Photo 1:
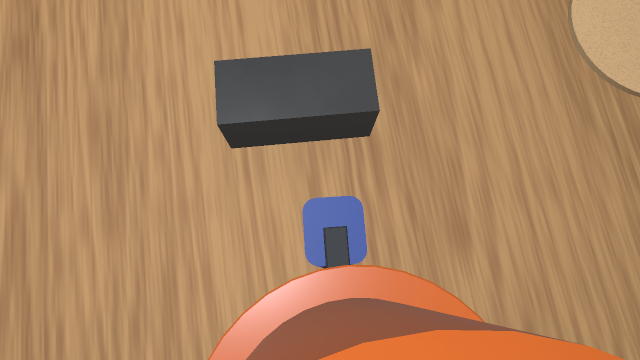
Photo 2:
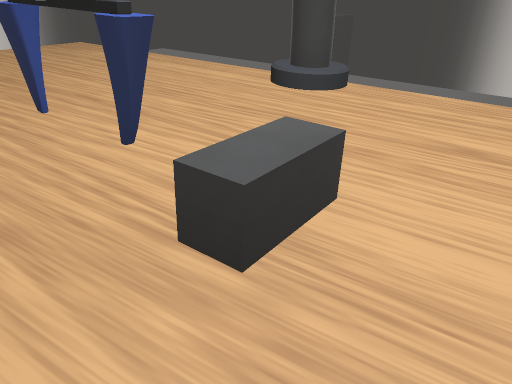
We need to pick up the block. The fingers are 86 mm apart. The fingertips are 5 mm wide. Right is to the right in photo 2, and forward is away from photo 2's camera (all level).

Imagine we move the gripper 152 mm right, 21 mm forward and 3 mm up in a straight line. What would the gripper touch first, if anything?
Nothing
